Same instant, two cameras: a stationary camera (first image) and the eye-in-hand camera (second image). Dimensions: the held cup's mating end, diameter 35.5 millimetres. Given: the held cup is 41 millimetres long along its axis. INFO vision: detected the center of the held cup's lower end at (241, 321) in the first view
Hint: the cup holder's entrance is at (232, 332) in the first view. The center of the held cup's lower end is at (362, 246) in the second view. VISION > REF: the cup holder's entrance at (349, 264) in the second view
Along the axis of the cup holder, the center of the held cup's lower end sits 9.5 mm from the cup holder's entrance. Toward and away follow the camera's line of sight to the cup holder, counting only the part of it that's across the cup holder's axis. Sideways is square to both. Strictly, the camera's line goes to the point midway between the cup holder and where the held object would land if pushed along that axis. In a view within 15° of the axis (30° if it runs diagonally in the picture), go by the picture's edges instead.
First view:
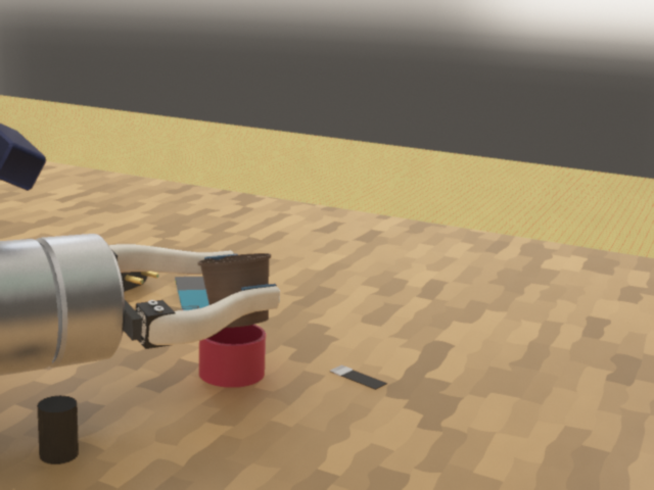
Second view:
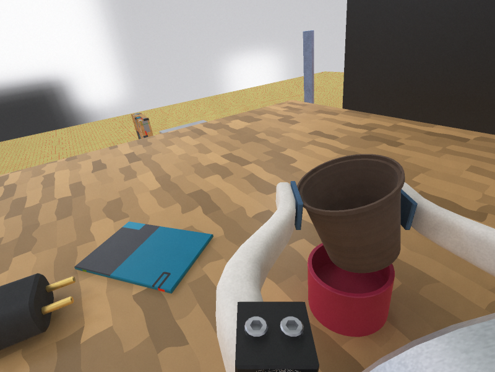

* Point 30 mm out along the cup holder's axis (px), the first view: (233, 288)
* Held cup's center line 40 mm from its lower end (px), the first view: (234, 260)
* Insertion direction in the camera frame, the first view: [-0.05, 0.96, 0.28]
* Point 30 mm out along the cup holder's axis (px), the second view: (352, 216)
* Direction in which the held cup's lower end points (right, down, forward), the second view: [0.36, 0.82, 0.44]
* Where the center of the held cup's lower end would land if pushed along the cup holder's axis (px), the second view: (360, 260)
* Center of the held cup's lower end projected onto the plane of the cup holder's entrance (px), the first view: (240, 335)

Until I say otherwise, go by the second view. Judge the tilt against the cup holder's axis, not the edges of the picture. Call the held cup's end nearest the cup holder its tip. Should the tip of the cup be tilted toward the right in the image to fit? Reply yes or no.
no

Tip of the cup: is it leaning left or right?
Right.

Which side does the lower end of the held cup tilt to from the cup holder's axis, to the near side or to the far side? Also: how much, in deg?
Far side, 6°

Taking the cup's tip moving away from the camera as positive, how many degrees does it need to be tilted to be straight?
-6°

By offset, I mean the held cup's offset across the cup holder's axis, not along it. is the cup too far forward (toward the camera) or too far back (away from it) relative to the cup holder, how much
too far back, 4 mm

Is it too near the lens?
No

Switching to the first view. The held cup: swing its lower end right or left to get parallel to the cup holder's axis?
Left
